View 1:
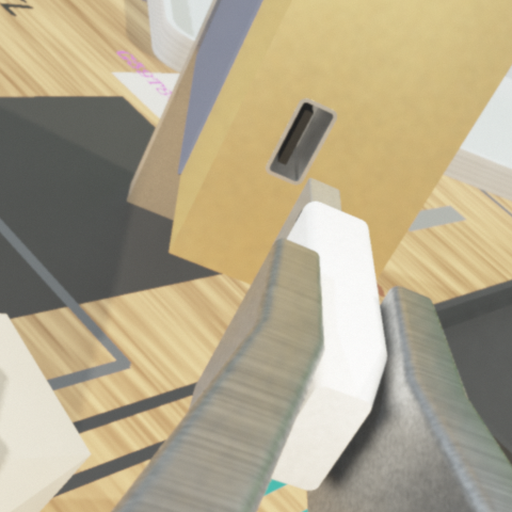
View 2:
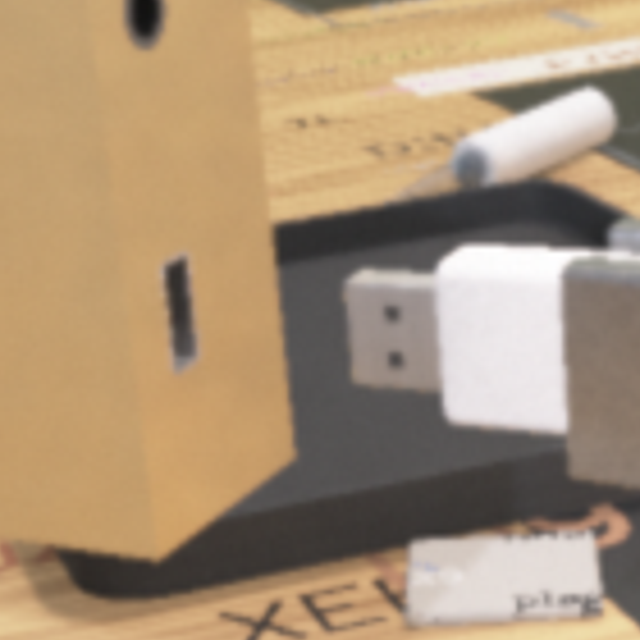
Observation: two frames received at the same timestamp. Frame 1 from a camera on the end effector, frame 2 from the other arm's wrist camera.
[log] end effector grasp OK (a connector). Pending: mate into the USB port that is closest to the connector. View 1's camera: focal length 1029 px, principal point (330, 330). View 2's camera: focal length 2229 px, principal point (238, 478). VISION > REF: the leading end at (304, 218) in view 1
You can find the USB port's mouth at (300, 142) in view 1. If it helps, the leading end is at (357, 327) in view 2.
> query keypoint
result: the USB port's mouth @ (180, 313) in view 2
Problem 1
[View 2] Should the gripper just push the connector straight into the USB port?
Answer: Yes. It's lined up and straight, so push it straight in.
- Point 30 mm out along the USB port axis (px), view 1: (306, 245)
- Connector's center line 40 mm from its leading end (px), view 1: (314, 413)
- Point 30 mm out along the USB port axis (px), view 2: (412, 330)
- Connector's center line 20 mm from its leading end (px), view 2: (523, 339)
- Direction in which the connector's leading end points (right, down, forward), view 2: [-0.86, -0.10, 0.50]
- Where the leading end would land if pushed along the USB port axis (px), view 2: (180, 313)
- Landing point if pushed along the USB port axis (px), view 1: (300, 142)
